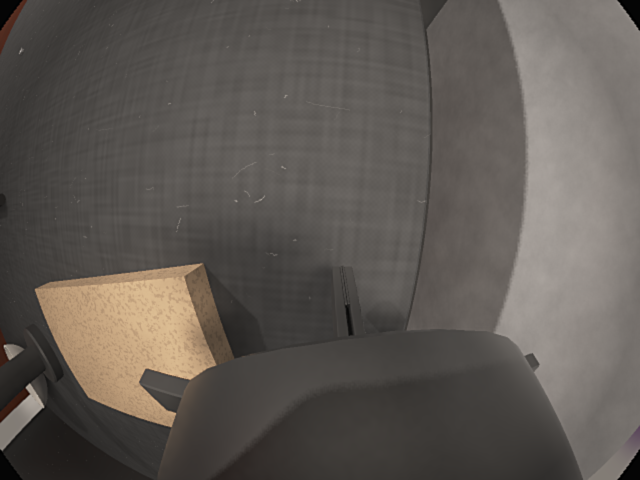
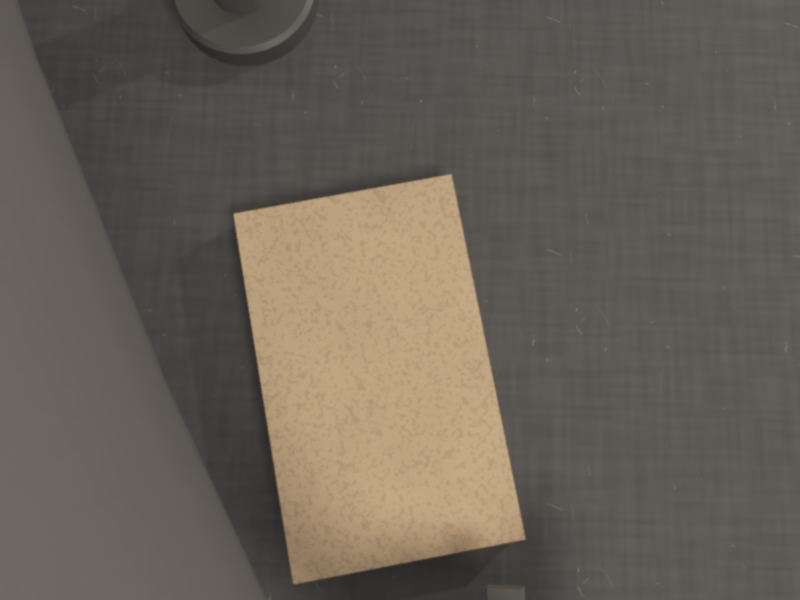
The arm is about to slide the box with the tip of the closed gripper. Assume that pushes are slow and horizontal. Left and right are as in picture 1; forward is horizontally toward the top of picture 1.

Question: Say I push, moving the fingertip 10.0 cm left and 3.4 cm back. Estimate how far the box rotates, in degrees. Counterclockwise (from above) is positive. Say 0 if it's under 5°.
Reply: 0
